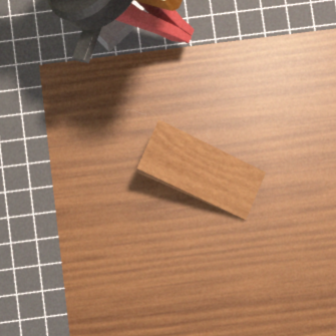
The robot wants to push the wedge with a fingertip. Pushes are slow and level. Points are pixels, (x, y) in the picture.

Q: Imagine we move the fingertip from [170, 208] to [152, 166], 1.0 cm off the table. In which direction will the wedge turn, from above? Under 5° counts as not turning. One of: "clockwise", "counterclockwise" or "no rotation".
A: clockwise

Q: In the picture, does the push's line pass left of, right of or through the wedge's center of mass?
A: Left of it

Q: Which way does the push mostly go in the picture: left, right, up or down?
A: up
